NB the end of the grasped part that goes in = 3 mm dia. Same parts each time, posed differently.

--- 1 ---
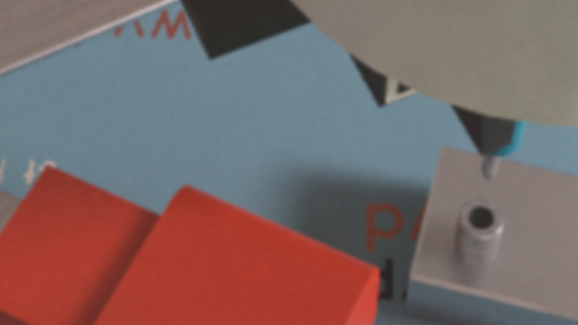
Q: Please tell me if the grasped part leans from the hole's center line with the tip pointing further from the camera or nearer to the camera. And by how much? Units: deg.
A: Further, 2°
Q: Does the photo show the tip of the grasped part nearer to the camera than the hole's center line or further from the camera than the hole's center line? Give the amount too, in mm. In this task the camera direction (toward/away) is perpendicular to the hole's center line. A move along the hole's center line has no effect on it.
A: Further, 1.5 mm
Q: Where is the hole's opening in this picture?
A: [481, 217]
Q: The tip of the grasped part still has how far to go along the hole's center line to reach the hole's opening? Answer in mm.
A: 11.8 mm

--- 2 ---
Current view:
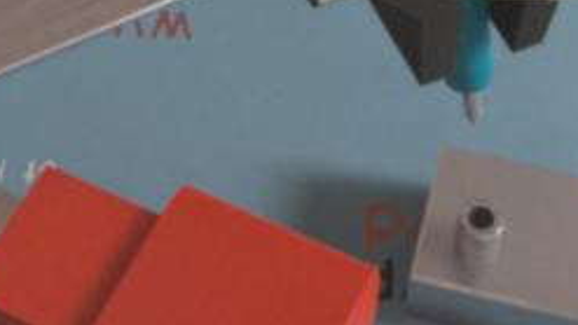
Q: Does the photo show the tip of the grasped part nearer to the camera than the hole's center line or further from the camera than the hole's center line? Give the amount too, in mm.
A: Further, 5.0 mm
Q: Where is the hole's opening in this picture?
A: [481, 217]
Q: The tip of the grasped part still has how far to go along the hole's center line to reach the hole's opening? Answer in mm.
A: 23.9 mm

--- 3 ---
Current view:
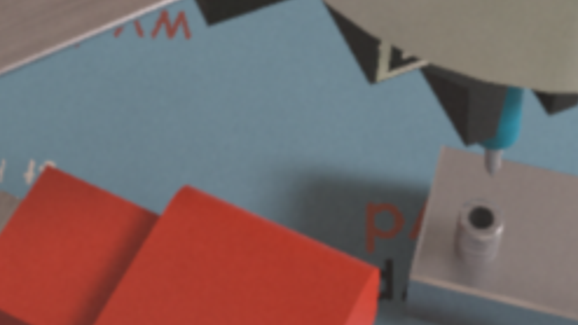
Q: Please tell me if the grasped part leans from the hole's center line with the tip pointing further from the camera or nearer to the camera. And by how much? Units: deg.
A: Further, 1°
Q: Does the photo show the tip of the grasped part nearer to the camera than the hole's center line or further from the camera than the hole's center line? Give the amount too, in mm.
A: Further, 2.9 mm
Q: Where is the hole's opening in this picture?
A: [481, 217]
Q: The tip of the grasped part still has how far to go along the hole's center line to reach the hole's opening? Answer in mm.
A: 11.1 mm

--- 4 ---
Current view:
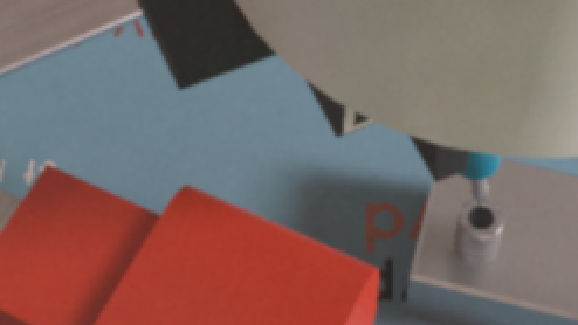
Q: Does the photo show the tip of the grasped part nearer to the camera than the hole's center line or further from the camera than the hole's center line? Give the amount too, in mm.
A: Further, 1.4 mm
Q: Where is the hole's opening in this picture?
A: [481, 217]
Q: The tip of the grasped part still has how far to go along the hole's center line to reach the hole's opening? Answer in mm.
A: 2.5 mm

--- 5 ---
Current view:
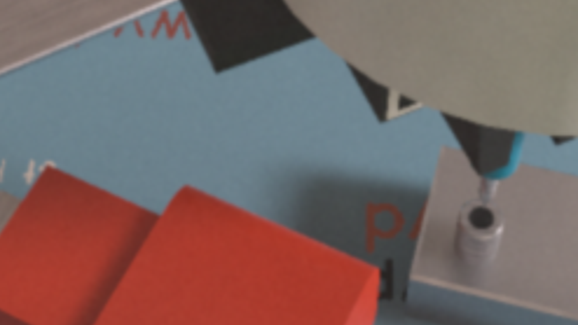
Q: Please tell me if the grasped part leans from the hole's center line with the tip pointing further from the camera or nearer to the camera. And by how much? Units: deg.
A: 0°
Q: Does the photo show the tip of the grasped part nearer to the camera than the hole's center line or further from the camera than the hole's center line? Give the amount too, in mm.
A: 0.0 mm
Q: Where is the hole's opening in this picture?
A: [481, 217]
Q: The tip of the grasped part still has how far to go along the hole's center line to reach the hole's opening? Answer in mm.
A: 5.3 mm

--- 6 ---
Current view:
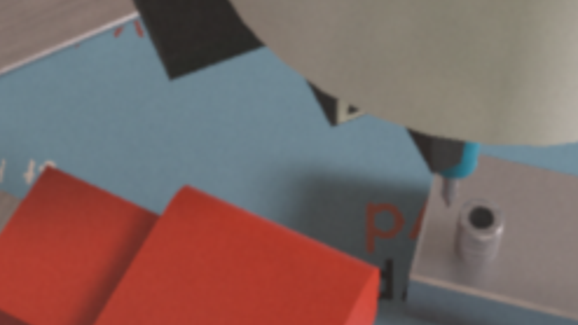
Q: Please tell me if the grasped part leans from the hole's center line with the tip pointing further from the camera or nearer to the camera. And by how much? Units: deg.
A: Nearer, 2°
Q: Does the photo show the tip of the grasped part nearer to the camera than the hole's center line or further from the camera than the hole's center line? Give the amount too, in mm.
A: Further, 0.8 mm
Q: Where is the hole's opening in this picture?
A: [481, 217]
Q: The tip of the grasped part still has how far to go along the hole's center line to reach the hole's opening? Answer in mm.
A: 0.2 mm

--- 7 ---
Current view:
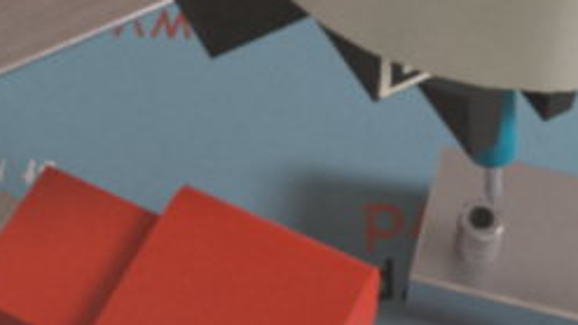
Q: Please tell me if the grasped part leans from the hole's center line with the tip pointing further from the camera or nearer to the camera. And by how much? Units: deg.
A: Nearer, 6°
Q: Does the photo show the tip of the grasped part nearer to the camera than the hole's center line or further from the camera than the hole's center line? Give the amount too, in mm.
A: Nearer, 0.1 mm
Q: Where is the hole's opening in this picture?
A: [481, 217]
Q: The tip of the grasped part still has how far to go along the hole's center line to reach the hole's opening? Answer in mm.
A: 5.9 mm

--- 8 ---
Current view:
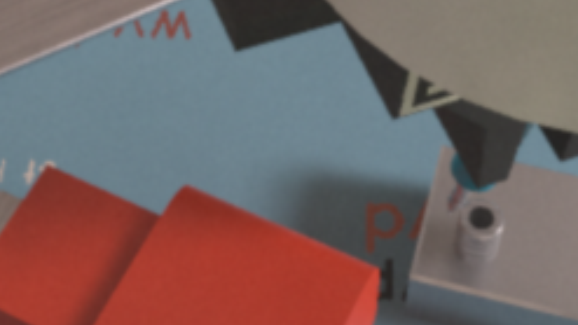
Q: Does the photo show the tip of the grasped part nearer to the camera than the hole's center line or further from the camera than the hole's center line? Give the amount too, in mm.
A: Nearer, 5.3 mm
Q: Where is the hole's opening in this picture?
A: [481, 217]
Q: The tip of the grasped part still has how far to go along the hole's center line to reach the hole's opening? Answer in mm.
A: 9.2 mm
